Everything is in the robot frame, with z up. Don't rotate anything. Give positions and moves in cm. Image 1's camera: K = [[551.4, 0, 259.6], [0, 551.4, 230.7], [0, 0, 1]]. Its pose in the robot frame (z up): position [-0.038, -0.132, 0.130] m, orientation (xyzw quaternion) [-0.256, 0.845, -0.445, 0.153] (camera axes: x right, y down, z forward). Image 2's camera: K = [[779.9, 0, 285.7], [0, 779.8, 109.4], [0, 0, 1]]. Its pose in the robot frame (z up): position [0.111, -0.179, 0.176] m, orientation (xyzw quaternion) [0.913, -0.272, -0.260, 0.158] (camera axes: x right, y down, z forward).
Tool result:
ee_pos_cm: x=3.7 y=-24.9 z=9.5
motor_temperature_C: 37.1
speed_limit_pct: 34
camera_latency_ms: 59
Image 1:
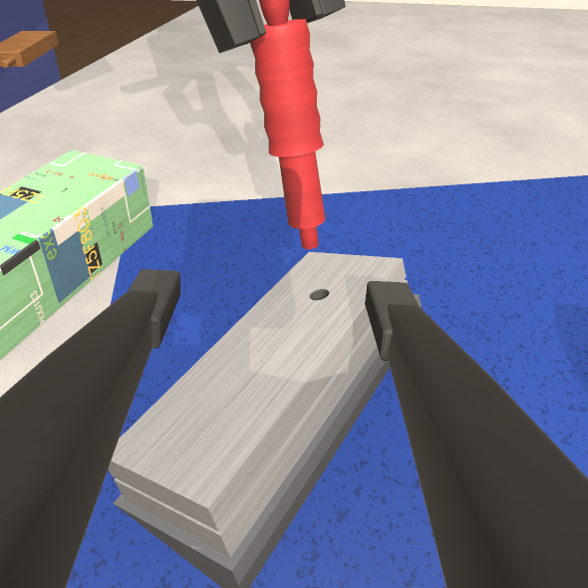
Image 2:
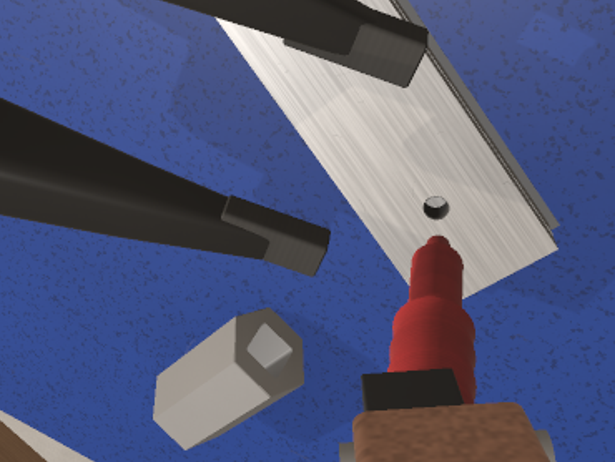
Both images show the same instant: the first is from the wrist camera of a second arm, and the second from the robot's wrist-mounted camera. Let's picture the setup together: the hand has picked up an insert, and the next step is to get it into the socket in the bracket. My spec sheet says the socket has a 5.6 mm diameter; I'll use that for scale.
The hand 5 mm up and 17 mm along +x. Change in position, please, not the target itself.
x=1.7 y=0.0 z=0.5
